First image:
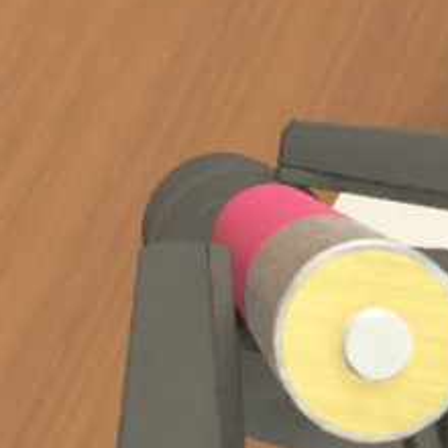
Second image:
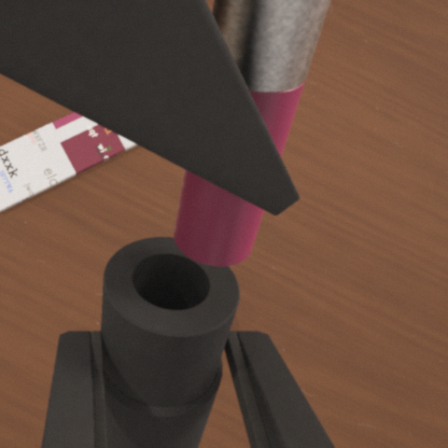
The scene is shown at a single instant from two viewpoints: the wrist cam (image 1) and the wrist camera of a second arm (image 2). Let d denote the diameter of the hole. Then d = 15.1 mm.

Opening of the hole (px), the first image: (267, 293)
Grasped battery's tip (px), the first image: (271, 245)
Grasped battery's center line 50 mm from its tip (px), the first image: (373, 342)
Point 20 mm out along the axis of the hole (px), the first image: (294, 327)
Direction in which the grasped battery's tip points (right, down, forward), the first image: [-0.01, 0.05, 1.00]
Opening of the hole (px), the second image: (170, 280)
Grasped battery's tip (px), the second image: (212, 240)
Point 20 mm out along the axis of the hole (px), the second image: (185, 199)
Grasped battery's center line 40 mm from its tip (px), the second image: (265, 20)
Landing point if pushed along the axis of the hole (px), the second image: (204, 273)
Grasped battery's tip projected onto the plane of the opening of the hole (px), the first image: (261, 235)

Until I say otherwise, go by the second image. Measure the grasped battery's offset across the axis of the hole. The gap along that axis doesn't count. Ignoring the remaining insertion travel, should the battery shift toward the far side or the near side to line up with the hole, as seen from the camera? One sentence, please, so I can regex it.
It should shift toward the near side.

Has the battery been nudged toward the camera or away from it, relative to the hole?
Away from it

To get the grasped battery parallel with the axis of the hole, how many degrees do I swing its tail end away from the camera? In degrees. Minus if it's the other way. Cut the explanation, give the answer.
0

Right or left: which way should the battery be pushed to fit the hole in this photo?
It should be pushed to the left.

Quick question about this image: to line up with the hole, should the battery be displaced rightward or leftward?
It should be displaced leftward.
